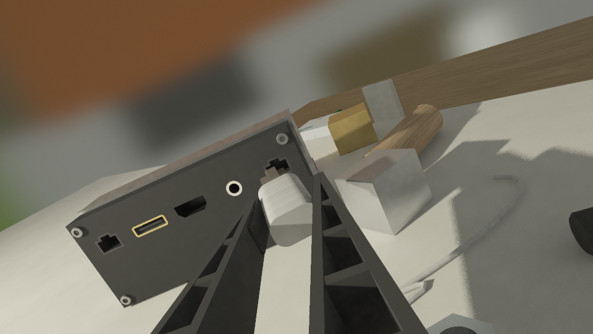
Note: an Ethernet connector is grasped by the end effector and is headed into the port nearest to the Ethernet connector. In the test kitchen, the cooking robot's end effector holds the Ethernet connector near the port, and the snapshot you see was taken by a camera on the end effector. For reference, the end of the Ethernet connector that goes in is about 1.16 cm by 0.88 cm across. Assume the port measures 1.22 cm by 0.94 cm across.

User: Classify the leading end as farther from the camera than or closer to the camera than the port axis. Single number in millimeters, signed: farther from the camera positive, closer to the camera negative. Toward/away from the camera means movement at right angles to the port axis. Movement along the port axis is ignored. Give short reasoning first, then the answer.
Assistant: Leading end at (274, 179), port at (278, 168)
Gap along the axis ≈ 39.4 mm
Pushed straight in, it lands at (276, 155)
Its miss has a component of 12.9 px closer to the camera
Scale that way ≈ 1.73 px/mm
Offset = 12.9 / 1.73 = 7.5 mm
So: -7.5

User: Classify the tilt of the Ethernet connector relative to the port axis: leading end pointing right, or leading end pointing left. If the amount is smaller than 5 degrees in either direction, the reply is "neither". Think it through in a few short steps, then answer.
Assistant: Leading end at (274, 179)
30 mm back along its center line: (287, 204)
If it were straight, that would be at (271, 205)
The difference has a component of 15.1 px right
At about 2.73 px/mm, that's 15.1 / 2.73 = 5.5 mm
Its tail end leans asin(5.5 / 30) = 11° that way, so its leading end points left
So: left

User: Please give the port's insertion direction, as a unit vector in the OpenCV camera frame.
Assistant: [-0.03, -0.29, 0.96]

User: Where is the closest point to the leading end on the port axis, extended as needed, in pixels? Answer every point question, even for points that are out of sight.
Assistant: (275, 194)
